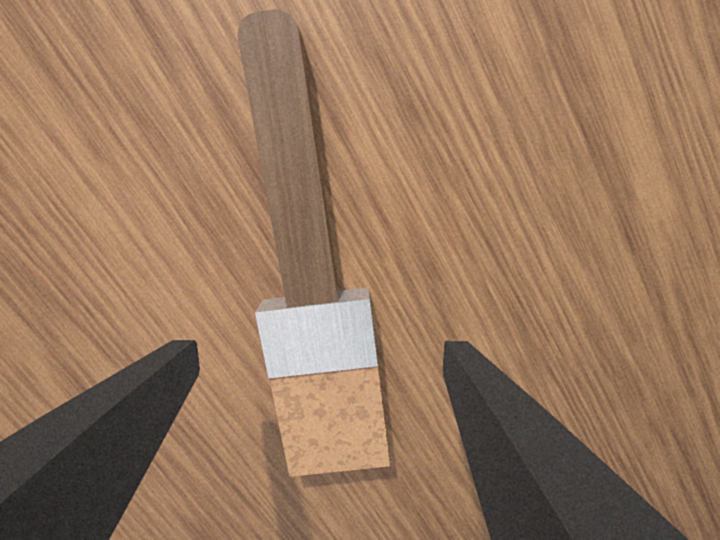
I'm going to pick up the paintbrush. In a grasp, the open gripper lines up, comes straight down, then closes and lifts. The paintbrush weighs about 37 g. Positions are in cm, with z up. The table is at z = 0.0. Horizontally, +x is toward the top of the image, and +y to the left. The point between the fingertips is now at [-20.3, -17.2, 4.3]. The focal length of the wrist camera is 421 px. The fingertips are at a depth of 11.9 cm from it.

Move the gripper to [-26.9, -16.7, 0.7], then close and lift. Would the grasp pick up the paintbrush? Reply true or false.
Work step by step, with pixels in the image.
Open fingertips: [234, 460] and [403, 460]
Their height above the table: 0.7 cm
Way in: clear.
The fingers overlap it by 0.5 cm from their tips.
Width at the pads: 3.9 cm
Once gripped, the pads press on it head-on.
Weight: about 37 g
Center of mass: [315, 306], 6.6 cm horizontally from the middle of where it's gripped
The pads can hold that.
Answer: true
